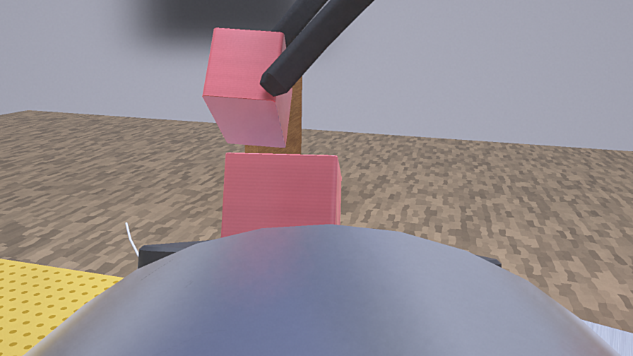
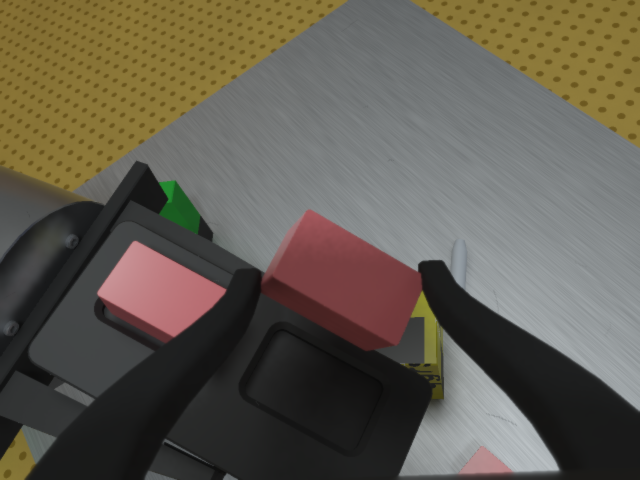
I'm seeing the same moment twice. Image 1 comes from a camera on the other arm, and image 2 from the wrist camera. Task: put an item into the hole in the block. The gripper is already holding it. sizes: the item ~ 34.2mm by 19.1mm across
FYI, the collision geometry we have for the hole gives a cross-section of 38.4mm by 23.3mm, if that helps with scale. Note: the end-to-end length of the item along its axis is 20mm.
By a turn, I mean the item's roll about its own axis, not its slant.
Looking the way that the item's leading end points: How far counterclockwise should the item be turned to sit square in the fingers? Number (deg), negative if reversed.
29
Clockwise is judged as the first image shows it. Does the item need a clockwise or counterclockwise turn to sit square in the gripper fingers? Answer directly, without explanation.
clockwise
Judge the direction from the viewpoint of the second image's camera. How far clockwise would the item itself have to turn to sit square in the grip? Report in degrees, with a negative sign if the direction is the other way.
-29
